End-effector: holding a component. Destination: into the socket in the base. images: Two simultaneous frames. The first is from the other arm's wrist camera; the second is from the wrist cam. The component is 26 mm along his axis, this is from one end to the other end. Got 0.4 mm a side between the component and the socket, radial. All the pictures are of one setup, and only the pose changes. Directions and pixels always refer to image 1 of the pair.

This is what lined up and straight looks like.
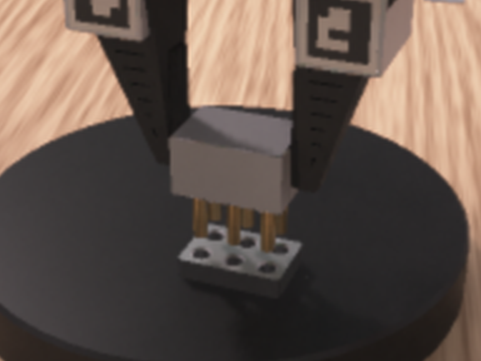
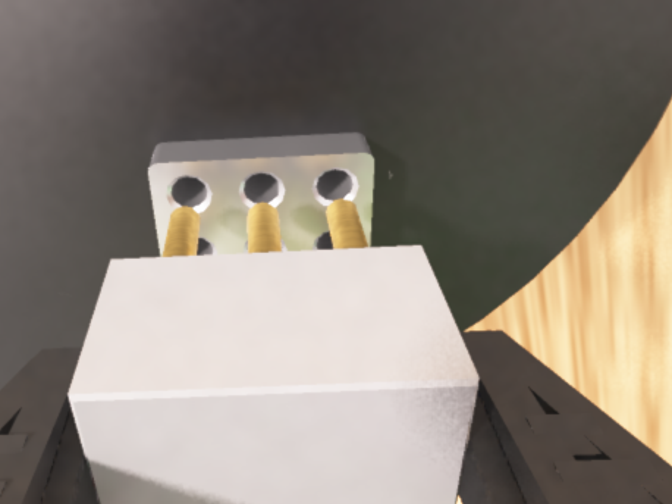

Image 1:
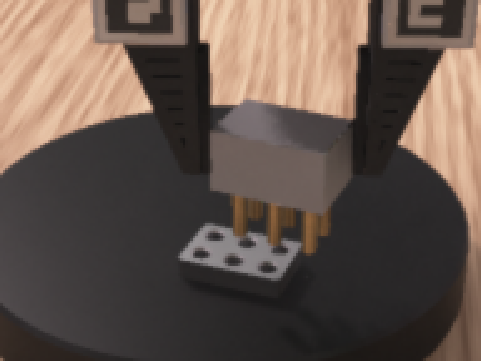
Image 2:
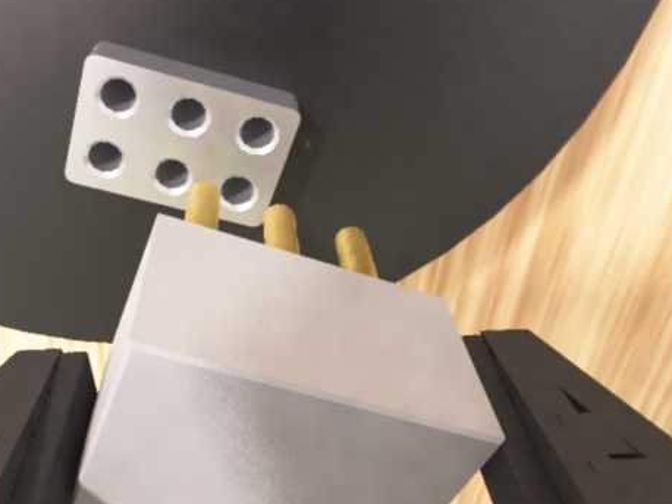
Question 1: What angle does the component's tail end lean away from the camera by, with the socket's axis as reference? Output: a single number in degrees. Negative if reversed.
0
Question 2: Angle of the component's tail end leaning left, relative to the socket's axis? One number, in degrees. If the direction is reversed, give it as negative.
0
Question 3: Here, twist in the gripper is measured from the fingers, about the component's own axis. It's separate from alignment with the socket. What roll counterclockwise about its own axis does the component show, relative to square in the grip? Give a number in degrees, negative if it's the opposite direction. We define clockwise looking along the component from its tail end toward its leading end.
-23
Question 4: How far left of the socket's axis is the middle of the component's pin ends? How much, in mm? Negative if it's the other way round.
-9
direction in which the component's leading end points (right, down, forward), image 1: [-0.01, 0.85, 0.53]

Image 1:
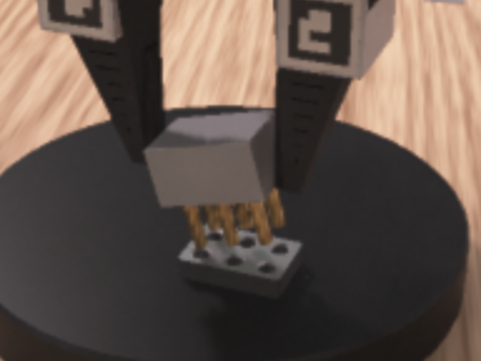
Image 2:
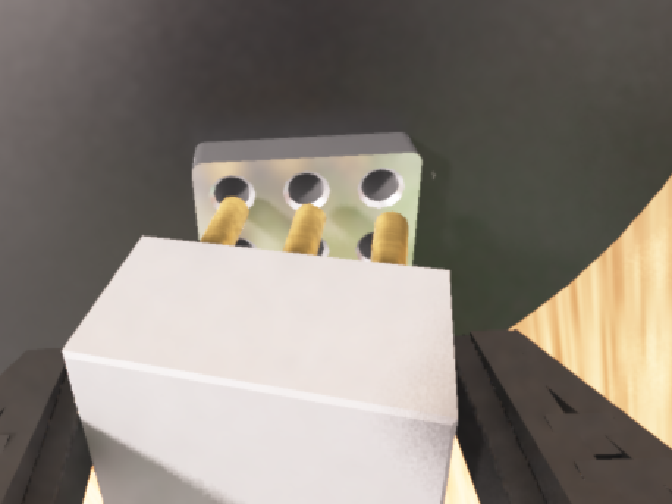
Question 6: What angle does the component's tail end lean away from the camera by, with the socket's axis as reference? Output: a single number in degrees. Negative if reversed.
+6
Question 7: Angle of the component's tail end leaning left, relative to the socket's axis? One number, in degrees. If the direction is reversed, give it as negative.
+14
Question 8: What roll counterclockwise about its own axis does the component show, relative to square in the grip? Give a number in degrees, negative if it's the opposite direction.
0
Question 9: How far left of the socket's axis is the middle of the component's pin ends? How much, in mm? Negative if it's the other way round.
0
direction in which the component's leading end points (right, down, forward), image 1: [0.23, 0.87, 0.43]

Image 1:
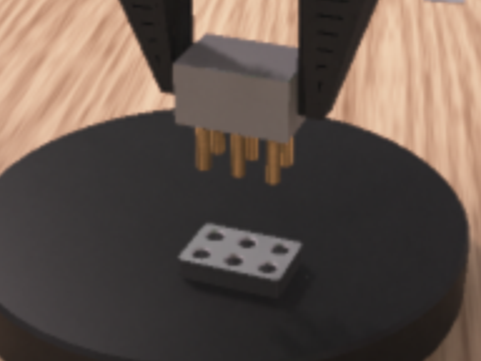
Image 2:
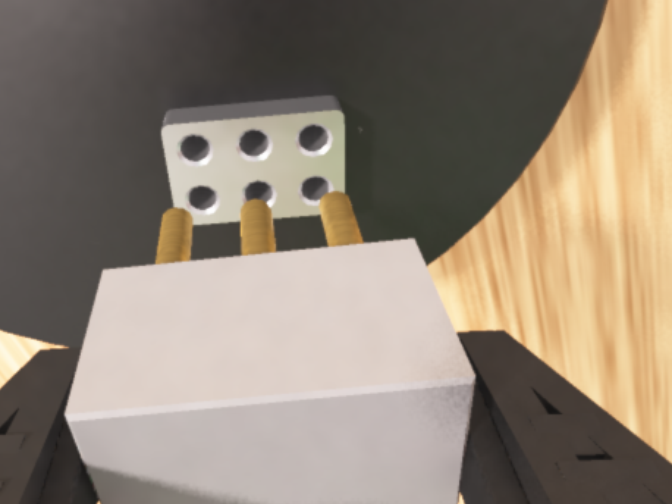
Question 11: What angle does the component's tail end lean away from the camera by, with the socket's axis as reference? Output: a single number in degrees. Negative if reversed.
-1
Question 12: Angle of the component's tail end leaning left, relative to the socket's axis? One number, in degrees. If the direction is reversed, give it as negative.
0
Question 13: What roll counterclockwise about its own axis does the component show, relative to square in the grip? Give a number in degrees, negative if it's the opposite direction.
+3
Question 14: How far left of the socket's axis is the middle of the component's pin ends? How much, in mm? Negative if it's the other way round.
-1
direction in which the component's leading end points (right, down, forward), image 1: [-0.02, 0.84, 0.55]

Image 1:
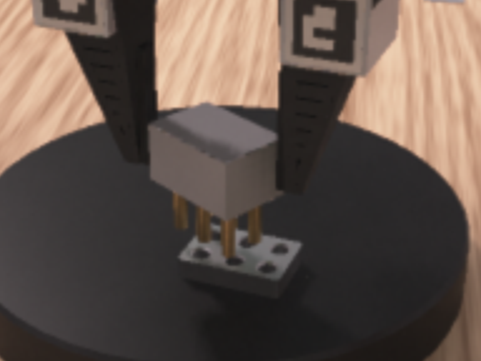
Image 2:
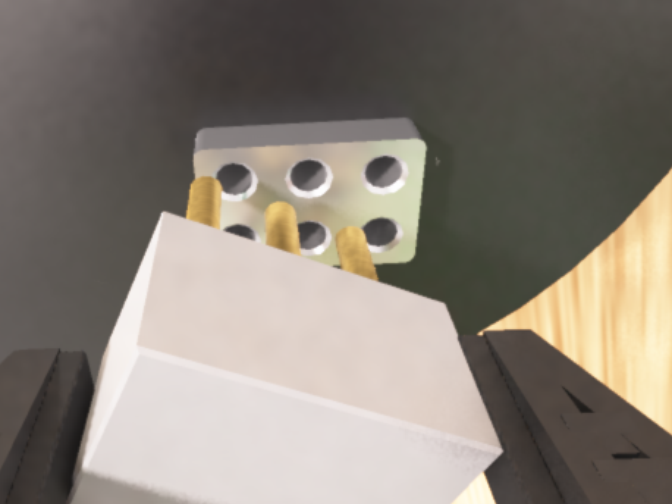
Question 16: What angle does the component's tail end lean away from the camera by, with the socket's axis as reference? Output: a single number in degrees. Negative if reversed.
0
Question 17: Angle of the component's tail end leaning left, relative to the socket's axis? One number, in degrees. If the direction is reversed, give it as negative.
0
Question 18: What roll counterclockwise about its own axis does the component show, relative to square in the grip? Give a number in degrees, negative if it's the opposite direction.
-26
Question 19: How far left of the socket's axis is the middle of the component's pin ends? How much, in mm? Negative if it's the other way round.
+5
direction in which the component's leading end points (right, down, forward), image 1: [-0.01, 0.85, 0.53]
